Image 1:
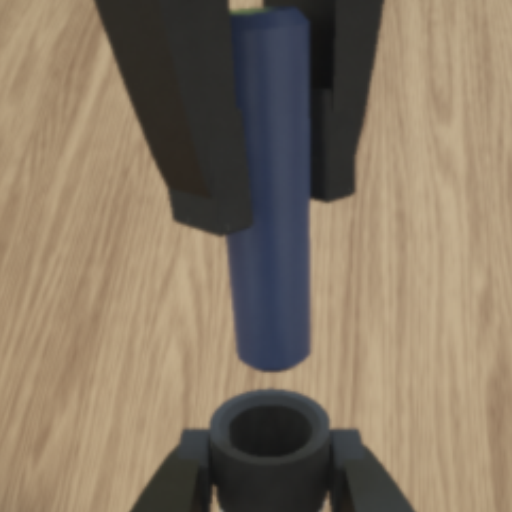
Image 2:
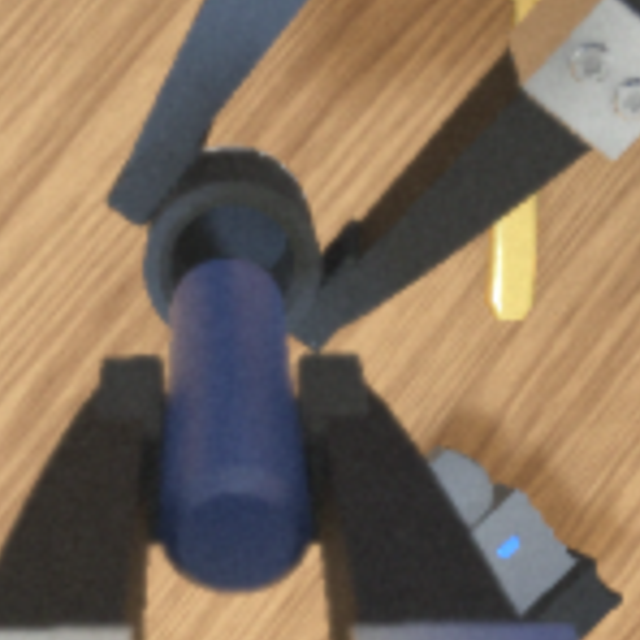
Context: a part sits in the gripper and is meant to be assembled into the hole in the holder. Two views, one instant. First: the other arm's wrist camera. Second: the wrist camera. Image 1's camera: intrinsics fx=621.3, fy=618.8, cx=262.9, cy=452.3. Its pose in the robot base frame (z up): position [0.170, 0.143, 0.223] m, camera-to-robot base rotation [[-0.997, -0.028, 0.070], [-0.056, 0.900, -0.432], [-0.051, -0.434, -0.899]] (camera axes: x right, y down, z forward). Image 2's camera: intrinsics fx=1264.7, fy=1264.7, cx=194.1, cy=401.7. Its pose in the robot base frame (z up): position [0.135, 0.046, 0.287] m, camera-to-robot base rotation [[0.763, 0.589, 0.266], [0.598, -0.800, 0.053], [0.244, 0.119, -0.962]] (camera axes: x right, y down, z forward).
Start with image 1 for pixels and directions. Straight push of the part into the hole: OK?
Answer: No. Tilt the part's rear end 2 degrees closer to the camera, pivoting on its tip. Then push it straight in.
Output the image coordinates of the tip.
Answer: [274, 357]
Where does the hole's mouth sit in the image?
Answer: [269, 423]
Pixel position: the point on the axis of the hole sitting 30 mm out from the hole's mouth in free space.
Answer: [266, 303]
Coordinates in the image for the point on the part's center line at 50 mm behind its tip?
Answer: [259, 79]
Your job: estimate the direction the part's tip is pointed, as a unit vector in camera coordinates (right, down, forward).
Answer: [0.06, 0.78, 0.63]
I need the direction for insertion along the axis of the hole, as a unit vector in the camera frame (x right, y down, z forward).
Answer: [0.03, 0.75, 0.66]
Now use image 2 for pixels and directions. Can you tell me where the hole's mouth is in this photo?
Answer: [232, 269]
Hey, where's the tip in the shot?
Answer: [227, 305]
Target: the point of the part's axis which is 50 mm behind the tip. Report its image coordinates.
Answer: [234, 495]
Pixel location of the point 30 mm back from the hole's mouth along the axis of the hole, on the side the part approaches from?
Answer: [236, 343]
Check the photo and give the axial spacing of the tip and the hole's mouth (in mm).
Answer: 17.5 mm
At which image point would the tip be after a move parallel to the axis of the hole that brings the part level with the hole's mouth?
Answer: [225, 264]
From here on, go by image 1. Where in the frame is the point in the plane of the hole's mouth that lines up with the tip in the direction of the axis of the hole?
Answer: [275, 423]
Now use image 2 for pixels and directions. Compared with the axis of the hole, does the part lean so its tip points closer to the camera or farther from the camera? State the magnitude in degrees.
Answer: Closer, 3 degrees
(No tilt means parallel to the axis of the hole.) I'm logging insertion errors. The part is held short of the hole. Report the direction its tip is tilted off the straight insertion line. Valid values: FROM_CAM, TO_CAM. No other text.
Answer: TO_CAM
